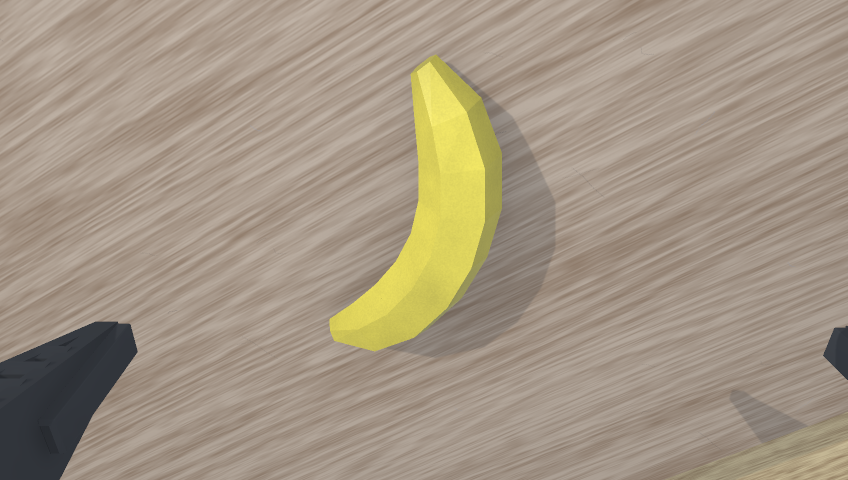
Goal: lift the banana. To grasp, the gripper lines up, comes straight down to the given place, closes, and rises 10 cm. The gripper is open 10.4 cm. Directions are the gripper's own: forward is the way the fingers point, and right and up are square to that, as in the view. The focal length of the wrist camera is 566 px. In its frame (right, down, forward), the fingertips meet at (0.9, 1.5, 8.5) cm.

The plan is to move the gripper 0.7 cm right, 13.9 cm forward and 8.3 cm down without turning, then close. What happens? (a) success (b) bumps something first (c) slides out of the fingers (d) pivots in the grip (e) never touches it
c

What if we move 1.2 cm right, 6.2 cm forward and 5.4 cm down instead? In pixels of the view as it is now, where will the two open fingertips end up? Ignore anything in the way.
(314, 360) and (670, 362)

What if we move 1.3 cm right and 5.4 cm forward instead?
(295, 198) and (735, 201)

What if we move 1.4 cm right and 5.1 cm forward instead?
(296, 203) and (746, 207)
